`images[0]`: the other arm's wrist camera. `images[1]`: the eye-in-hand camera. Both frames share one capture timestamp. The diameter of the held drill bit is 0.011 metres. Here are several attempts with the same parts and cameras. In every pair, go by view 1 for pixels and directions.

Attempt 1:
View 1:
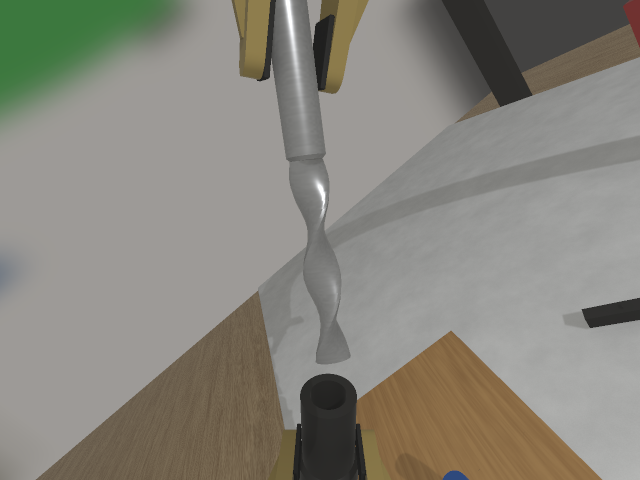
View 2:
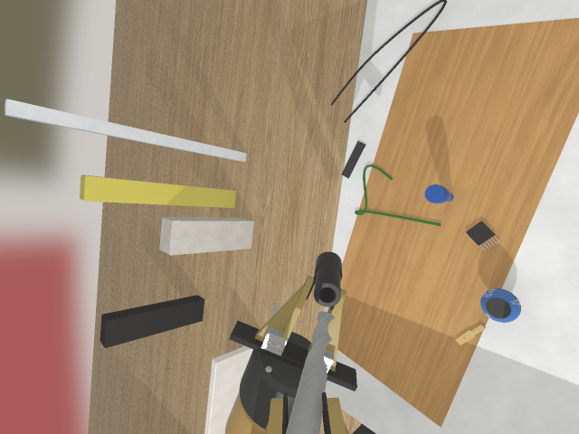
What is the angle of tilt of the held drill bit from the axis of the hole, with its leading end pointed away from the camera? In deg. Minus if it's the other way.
-9

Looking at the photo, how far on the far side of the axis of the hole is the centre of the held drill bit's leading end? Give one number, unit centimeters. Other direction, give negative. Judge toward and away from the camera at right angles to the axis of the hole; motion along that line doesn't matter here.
-0.4

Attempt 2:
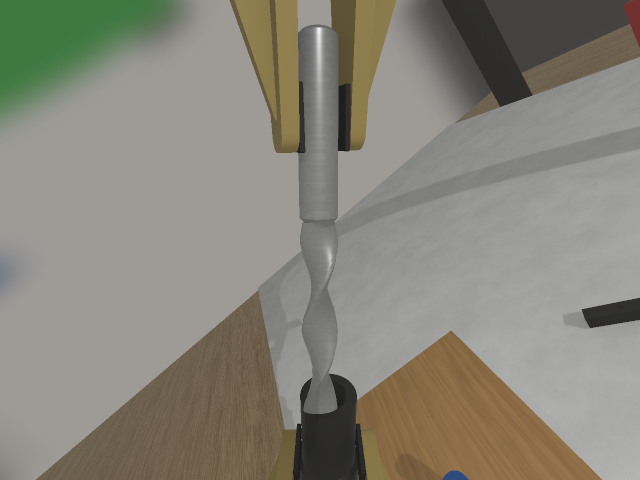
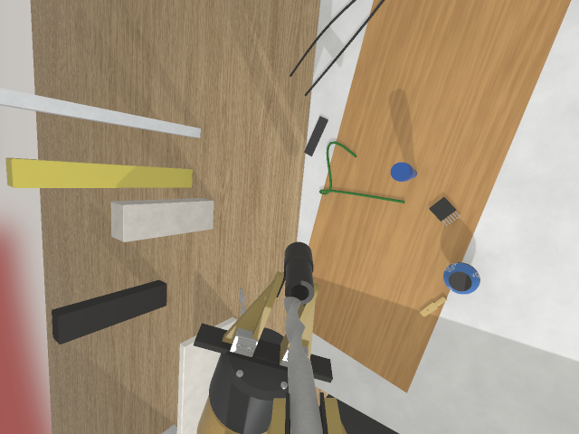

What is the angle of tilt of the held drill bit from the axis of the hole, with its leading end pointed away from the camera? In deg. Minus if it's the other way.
-10

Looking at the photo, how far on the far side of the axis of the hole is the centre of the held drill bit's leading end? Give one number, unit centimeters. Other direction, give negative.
-0.7

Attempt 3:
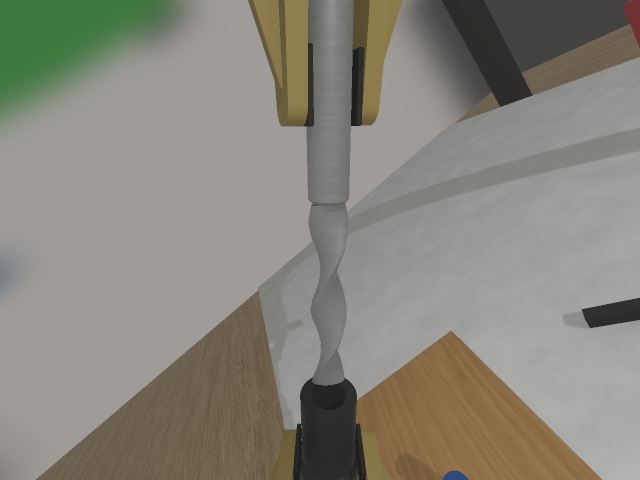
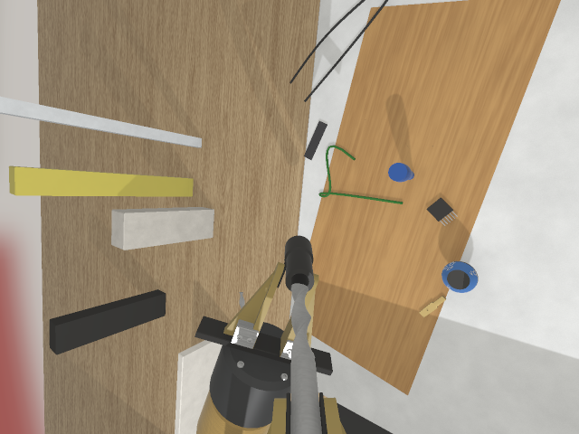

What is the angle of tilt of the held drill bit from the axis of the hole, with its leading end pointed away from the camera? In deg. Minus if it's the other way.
0

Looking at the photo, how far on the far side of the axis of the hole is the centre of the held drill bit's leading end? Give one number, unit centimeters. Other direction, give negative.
0.0

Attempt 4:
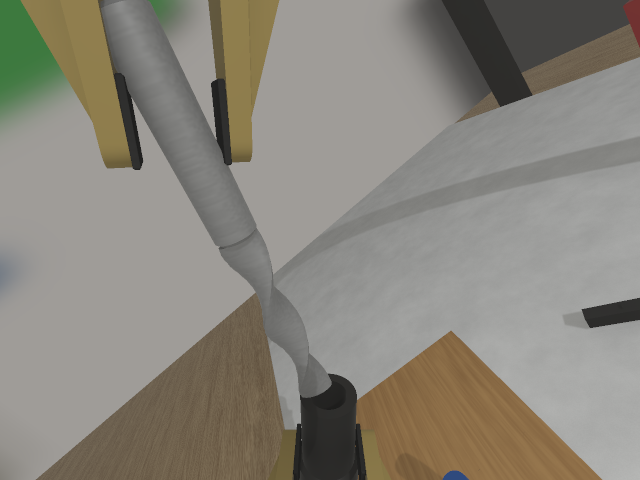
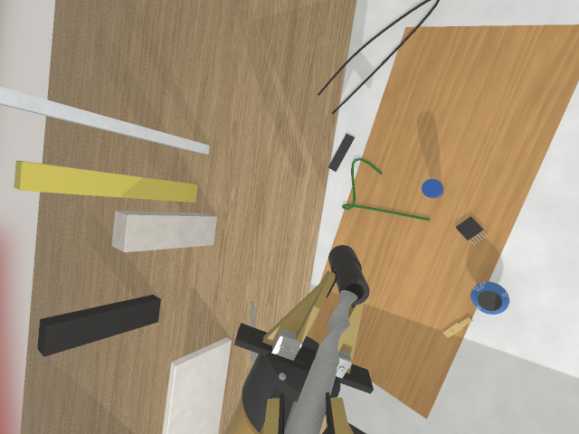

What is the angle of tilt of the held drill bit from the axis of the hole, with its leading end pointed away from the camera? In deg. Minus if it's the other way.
9

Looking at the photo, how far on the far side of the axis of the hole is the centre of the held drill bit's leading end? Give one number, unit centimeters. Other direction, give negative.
-0.1

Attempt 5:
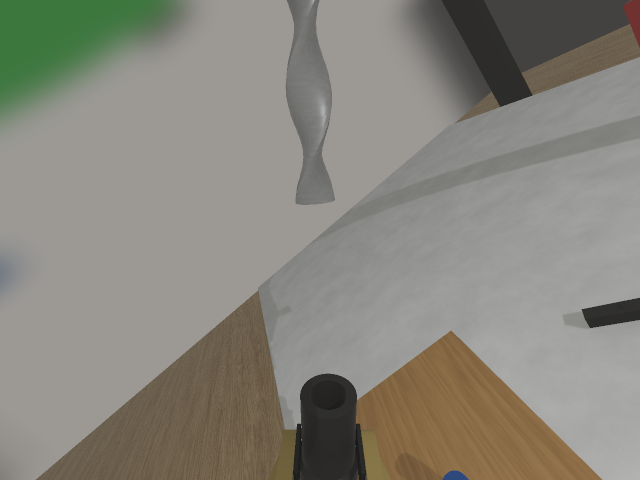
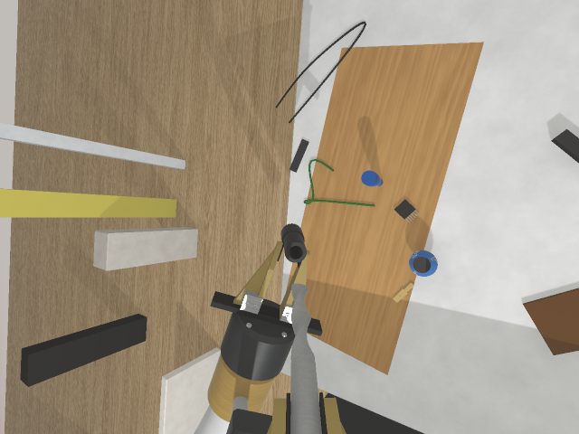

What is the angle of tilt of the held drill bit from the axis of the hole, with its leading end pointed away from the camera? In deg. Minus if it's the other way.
6

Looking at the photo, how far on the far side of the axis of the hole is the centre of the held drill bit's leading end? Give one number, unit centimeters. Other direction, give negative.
0.2

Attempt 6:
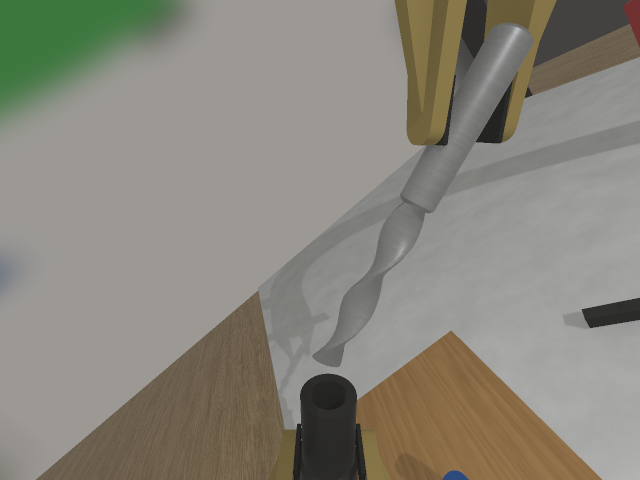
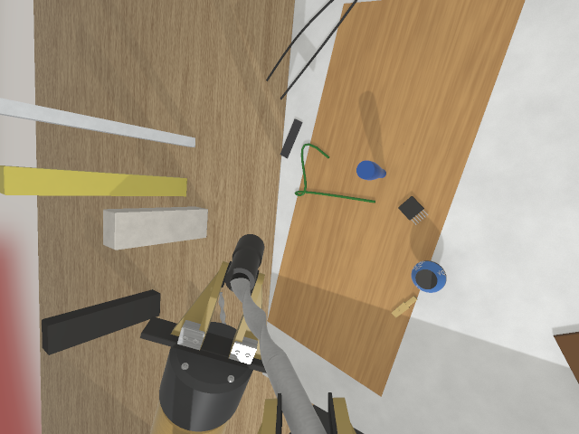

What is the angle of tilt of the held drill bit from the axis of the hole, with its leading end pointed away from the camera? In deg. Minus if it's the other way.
-3

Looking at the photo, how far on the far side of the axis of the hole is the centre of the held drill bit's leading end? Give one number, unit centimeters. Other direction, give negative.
0.6
